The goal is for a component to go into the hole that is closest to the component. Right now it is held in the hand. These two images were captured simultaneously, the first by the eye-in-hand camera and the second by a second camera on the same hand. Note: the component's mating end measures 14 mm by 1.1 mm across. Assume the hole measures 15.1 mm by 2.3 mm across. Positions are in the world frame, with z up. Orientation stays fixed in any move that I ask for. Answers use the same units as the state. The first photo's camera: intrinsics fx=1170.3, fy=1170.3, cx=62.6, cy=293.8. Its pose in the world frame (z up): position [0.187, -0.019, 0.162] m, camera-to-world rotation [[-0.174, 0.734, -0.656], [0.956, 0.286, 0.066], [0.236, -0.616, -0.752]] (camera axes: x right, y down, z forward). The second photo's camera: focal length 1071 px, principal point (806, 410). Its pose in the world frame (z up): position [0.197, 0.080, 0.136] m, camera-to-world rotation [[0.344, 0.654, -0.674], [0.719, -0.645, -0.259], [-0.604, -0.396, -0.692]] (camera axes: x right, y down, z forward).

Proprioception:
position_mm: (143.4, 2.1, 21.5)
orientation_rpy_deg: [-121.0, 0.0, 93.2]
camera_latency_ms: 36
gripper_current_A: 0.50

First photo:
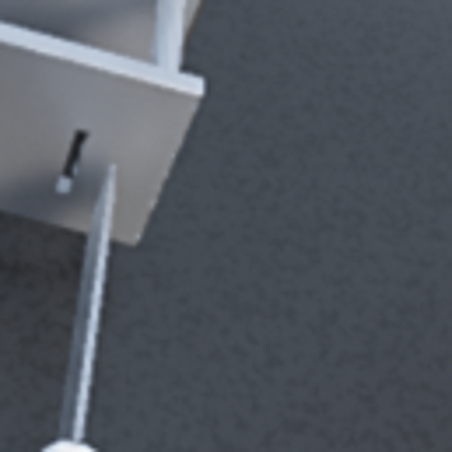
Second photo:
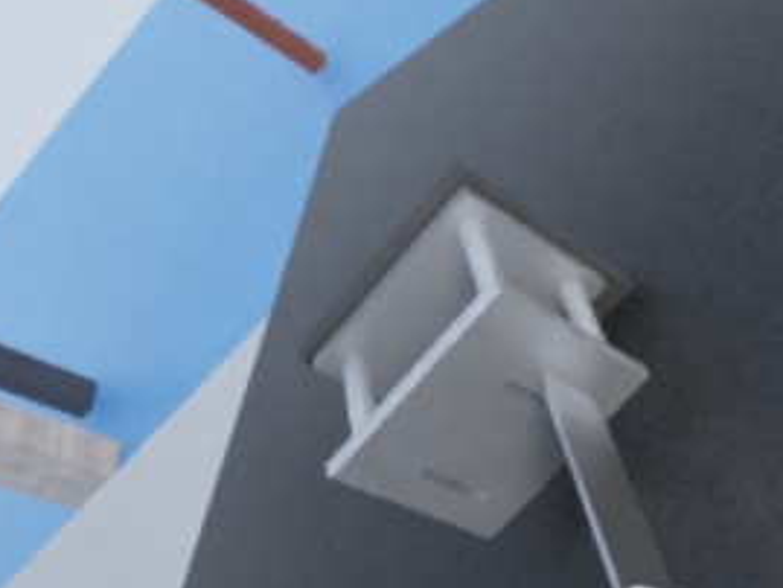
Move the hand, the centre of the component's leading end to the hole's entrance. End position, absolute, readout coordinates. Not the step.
(142.5, -4.6, 23.9)
